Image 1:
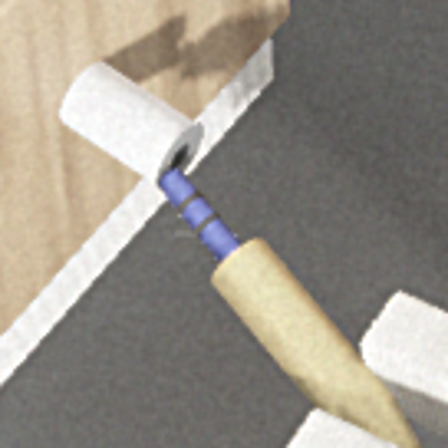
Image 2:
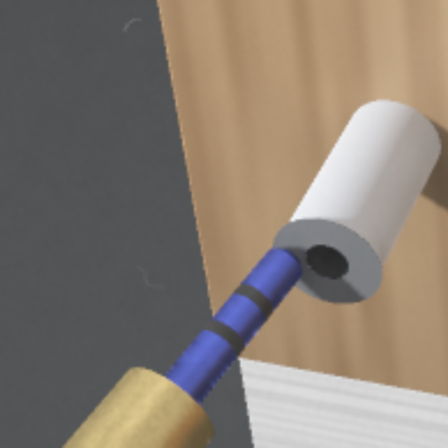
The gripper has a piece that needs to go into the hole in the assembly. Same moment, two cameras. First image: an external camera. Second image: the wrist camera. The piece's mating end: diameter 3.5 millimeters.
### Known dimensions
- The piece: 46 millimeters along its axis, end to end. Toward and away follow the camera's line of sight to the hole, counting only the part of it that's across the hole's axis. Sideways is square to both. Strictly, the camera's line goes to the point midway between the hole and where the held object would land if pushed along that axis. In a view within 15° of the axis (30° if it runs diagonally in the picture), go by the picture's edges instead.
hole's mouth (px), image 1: [179, 156]
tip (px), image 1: [166, 175]
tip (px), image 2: [289, 258]
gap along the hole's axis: 0 mm

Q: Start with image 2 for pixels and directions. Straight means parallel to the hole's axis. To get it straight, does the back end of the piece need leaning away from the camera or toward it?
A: Toward the camera

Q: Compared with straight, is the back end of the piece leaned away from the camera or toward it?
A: Away from the camera
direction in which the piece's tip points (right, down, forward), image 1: [-0.63, -0.70, 0.32]
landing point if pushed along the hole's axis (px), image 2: [291, 254]
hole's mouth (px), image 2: [327, 261]

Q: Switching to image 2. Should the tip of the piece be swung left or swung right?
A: It should be swung left.
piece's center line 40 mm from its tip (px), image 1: [372, 422]
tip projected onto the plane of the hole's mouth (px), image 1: [163, 173]
